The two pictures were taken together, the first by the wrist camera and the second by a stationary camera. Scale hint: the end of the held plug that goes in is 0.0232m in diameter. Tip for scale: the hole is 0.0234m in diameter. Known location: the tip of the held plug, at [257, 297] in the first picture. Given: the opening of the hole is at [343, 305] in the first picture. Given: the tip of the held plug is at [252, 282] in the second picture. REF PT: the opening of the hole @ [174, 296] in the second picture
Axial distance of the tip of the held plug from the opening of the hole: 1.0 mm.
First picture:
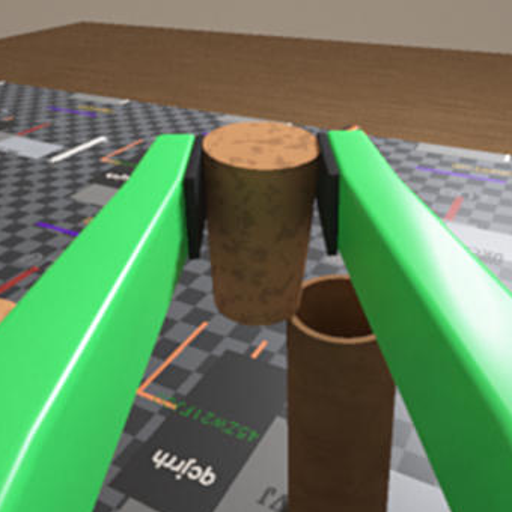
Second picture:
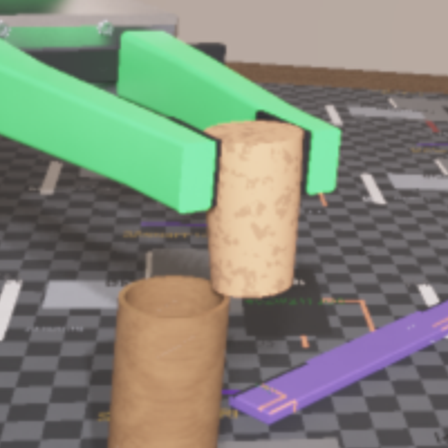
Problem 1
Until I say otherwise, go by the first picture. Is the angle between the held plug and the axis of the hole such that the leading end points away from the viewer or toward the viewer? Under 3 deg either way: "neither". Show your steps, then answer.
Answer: If it were straight, the held plug would be seen about 56° from end-on
It's seen about 52° from end-on
Its rear end leans 56 - 52 = 4° toward the viewer, so its leading end points away from the viewer
Answer: away
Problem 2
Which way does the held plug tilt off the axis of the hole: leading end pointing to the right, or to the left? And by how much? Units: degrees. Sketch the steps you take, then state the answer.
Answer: Leading end at [257, 297]
30 mm back along its center line: [260, 183]
If it were straight, that would be at [253, 180]
The difference has a component of 7.6 px to the right
At about 4.62 px/mm, that's 7.6 / 4.62 = 1.6 mm
Its rear end leans asin(1.6 / 30) = 3° that way, so its leading end points to the left
Answer: left, 3 deg
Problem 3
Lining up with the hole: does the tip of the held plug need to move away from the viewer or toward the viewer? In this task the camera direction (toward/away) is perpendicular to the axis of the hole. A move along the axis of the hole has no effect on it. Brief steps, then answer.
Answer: The first picture: leading end at [257, 297], hole at [343, 305]
The second picture: leading end at [252, 282], hole at [174, 296]
Let g be the gap along the axis, d the offset away from the first picture's camera, and s the offset to the right in the first picture
s ≈ -20.0 mm
In the first picture it looks 0.8 mm out along the axis: 0.82 g + 0.57 d + 0.05 s = 0.8
In the second picture it looks 3.8 mm out along the axis: 0.92 g - 0.35 d - 0.17 s = 3.8
Solving: g = 1.1 mm, d = 1.6 mm
Answer: toward
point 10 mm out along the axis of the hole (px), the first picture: [344, 268]
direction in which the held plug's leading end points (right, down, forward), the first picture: [-0.04, 0.91, 0.41]
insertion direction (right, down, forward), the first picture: [0.02, 0.93, 0.36]
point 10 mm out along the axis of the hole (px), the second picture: [178, 257]
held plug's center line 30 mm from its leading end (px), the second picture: [253, 168]
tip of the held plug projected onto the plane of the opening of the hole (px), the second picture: [251, 285]
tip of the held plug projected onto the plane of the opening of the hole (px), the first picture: [257, 300]
